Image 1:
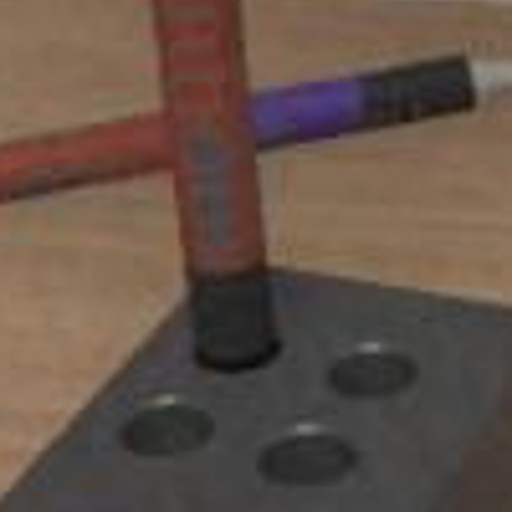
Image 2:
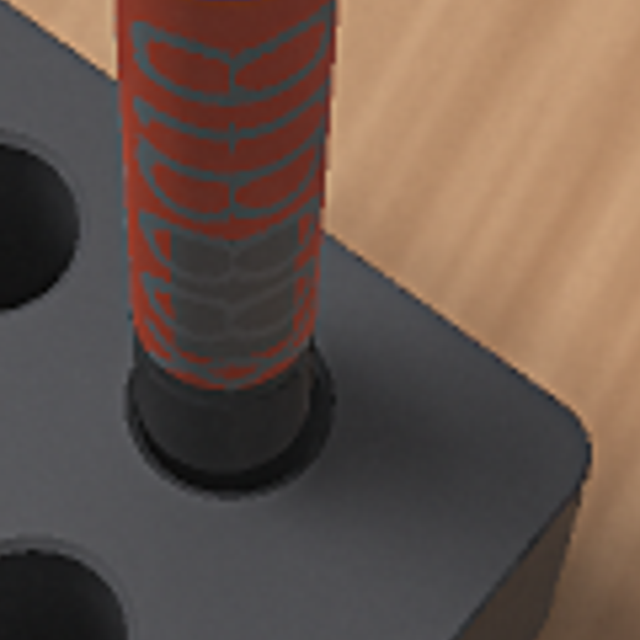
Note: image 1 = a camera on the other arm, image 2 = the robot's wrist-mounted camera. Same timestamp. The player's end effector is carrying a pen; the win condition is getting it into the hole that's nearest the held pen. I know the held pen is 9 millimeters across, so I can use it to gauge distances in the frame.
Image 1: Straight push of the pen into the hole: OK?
Yes. It's lined up and straight, so push it straight in.
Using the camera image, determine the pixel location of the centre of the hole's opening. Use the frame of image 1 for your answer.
(236, 345)
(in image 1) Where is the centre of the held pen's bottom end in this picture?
(235, 345)
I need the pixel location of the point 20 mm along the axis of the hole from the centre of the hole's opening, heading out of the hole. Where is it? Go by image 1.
(218, 185)
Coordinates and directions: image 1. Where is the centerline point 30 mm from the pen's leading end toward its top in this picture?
(206, 99)
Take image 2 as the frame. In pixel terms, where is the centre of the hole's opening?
(229, 401)
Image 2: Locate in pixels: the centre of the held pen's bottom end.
(223, 398)
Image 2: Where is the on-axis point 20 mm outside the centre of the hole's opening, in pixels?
(229, 236)
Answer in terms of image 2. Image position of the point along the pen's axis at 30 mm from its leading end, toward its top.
(225, 130)
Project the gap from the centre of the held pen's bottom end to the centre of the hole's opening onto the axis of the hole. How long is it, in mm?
0.2 mm
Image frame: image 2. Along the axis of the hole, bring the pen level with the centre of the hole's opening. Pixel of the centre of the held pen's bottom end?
(223, 399)
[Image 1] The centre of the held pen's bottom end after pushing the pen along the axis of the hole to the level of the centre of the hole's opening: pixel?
(236, 347)
